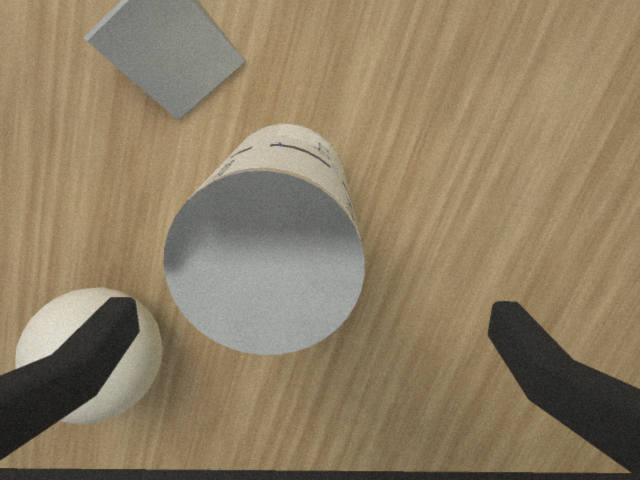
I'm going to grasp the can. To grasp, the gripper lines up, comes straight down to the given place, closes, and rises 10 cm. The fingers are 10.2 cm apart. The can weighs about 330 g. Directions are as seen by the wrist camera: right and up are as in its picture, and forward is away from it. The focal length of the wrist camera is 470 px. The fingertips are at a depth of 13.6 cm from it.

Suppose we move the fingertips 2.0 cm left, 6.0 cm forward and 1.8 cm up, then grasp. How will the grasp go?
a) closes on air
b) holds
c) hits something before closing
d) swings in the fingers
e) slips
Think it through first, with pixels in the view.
Open fingertips: [147, 249] and [391, 252]
Their height above the table: 8.1 cm
Way in: clear.
The fingers overlap it by 4.1 cm from their tips.
Width at the pads: 6.4 cm
Once gripped, the pads press on it about 10° from head-on.
Weight: about 330 g
Center of mass: [278, 214], 1.0 cm horizontally from the middle of where it's gripped
The pads can hold that.
Answer: b

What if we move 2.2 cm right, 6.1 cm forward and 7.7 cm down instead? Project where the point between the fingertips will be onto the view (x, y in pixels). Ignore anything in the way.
[367, 477]

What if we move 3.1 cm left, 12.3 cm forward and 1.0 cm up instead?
[260, 263]
